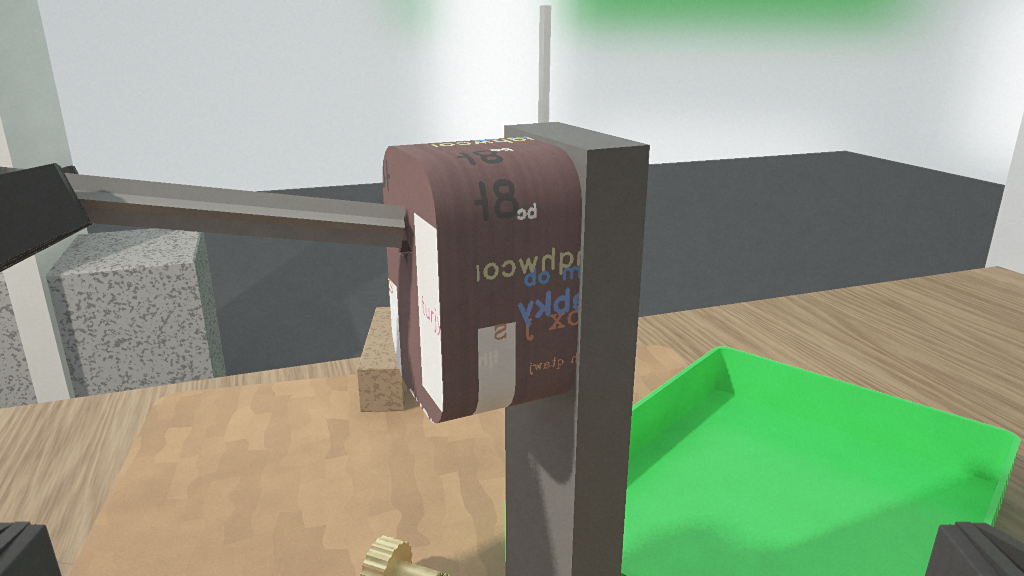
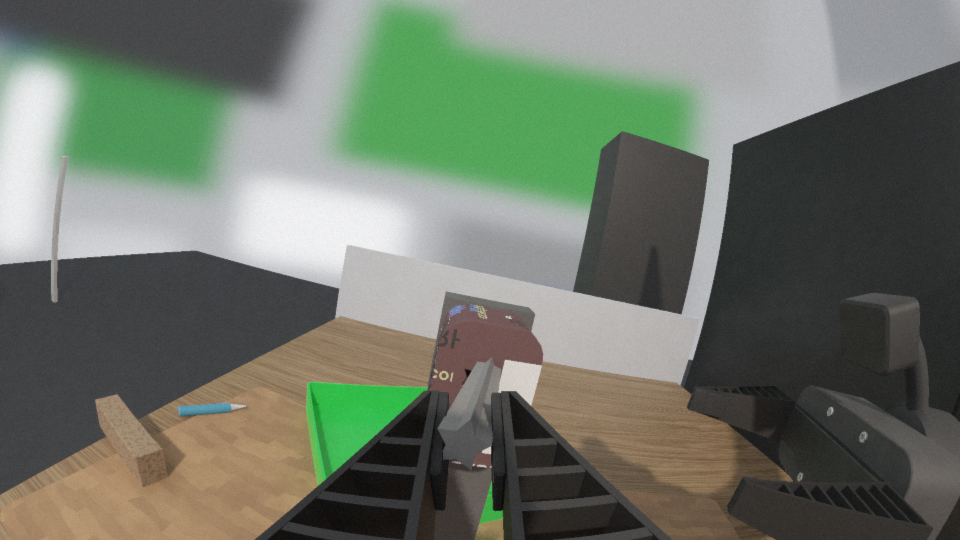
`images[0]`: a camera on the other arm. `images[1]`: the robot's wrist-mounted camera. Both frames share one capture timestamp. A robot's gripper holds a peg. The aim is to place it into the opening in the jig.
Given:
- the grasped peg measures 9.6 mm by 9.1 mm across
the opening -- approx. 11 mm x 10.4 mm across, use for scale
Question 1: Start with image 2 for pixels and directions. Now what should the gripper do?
Tilt the peg's tail end 6° right and 12° away from the camera, pivoting on its tip. Roll it 12° clockwise, as seen from its tail end. Move the peg 6 mm left and 4 mm away from the camera. Then slide it straight in.
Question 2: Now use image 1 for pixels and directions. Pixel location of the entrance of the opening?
(403, 244)
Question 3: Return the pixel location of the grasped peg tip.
(402, 226)
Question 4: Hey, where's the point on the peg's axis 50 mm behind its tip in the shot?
(163, 205)
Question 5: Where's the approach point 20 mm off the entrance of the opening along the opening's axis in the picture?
(318, 255)
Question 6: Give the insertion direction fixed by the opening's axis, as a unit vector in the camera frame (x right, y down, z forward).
[0.91, -0.15, 0.40]
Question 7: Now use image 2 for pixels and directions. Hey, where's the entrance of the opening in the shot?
(474, 379)
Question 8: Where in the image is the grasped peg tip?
(488, 369)
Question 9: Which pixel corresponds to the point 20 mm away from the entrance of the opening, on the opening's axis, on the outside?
(477, 401)
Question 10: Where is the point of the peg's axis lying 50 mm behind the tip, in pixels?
(477, 400)
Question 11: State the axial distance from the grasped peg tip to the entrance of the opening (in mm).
1 mm
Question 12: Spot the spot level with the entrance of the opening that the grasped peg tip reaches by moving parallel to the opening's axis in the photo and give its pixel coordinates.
(487, 368)
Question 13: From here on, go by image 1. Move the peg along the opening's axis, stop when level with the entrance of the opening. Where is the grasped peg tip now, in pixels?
(407, 226)
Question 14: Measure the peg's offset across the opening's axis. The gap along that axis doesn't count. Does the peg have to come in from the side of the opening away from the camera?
No
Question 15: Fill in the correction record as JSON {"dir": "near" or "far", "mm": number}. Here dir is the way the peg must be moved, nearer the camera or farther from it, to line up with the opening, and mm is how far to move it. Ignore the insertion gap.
{"dir": "far", "mm": 5}
